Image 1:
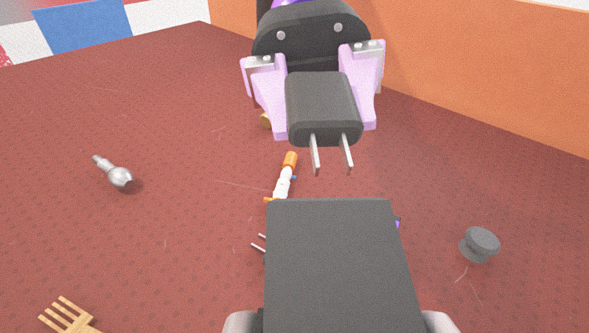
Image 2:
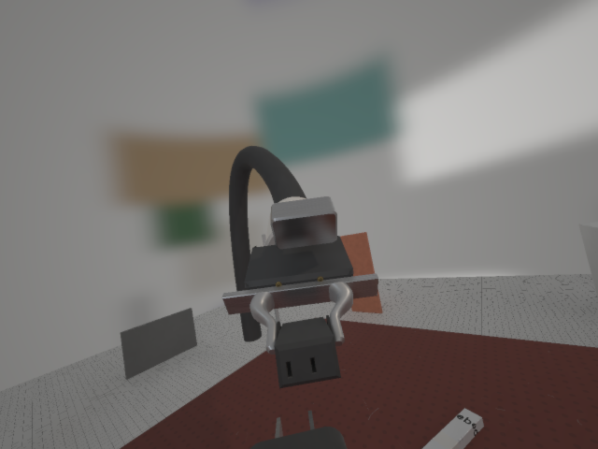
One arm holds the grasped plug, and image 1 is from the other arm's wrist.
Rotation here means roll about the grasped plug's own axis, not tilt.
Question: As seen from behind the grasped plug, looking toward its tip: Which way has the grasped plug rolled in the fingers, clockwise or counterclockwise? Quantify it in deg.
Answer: 10° counterclockwise
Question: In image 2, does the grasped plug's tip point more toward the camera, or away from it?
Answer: away
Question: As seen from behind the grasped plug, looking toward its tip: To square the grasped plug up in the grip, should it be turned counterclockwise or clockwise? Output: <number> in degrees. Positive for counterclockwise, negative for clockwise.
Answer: -10
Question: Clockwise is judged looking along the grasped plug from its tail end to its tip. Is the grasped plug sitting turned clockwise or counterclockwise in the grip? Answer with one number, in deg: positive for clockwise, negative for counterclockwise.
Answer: -10
